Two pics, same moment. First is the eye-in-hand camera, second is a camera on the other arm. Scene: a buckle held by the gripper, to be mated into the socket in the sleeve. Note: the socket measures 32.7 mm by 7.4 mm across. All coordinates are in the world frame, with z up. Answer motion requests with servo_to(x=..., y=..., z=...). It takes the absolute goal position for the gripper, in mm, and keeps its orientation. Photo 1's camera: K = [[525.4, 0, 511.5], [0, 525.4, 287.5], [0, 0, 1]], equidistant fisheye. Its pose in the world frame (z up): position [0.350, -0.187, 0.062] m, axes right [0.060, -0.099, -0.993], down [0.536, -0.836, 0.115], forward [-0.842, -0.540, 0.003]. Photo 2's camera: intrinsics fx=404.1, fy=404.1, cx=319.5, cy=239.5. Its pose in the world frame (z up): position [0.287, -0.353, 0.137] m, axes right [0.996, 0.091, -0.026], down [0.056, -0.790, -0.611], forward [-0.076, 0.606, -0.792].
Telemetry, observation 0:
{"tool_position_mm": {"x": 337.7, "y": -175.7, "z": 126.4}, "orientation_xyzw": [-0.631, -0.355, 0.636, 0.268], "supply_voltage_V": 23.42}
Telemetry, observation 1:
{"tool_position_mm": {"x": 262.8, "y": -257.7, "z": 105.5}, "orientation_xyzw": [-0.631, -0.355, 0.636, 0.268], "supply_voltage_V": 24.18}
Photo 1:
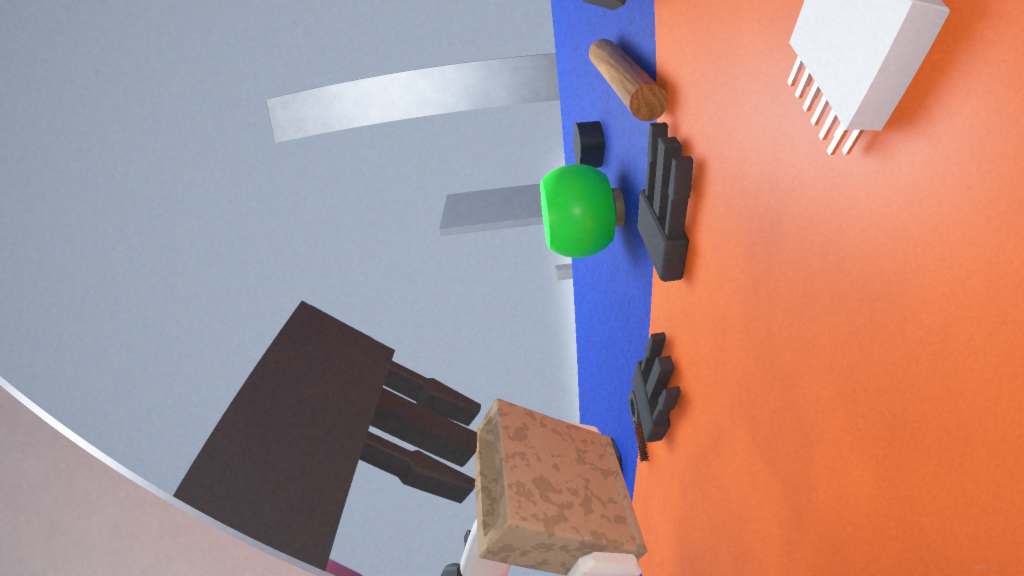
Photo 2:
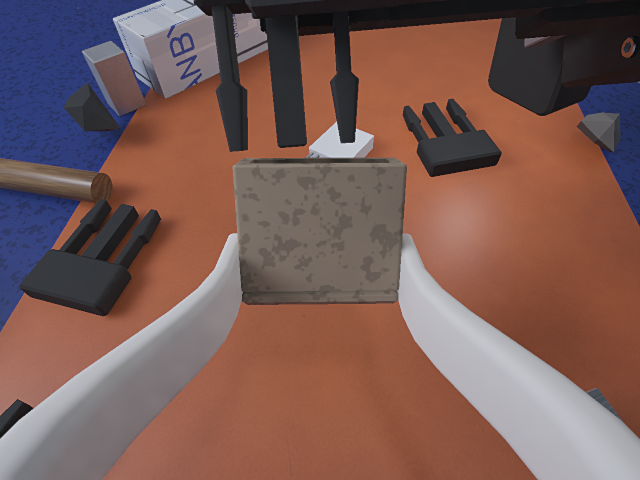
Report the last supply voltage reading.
24.18 V
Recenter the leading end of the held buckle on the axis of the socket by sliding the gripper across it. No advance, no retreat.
servo_to(x=268.9, y=-256.3, z=104.8)
